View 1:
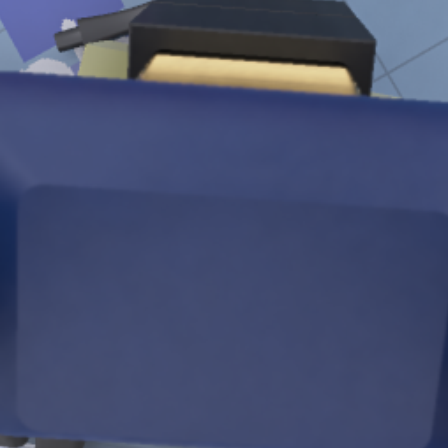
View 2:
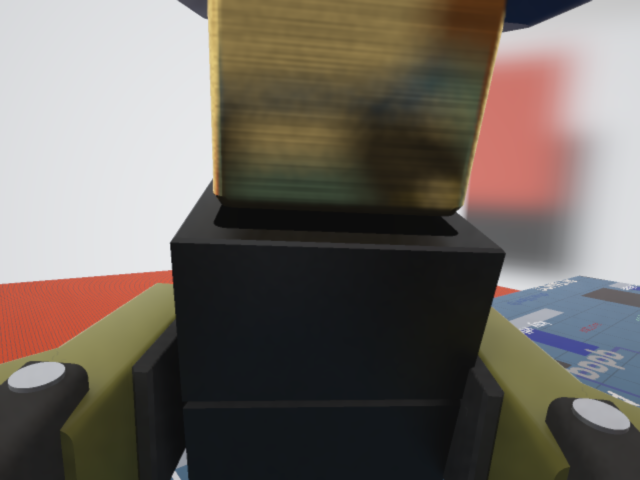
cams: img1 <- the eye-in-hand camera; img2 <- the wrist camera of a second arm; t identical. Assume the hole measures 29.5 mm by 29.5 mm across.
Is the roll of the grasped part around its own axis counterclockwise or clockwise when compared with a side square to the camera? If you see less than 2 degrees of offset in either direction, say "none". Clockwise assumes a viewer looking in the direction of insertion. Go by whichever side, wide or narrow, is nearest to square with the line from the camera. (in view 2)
counterclockwise
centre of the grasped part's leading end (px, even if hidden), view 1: (244, 154)
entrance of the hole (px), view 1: (244, 149)
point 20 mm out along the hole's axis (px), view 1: (240, 205)
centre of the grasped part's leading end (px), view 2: (329, 181)
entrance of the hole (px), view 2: (328, 195)
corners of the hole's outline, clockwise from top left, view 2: (238, 168), (397, 177), (463, 236), (210, 227)
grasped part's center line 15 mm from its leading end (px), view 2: (338, 71)
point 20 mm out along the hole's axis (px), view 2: (340, 48)
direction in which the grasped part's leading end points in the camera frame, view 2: [-0.07, 0.92, 0.38]
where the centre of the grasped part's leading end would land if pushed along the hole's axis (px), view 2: (328, 195)
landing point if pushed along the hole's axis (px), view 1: (244, 149)
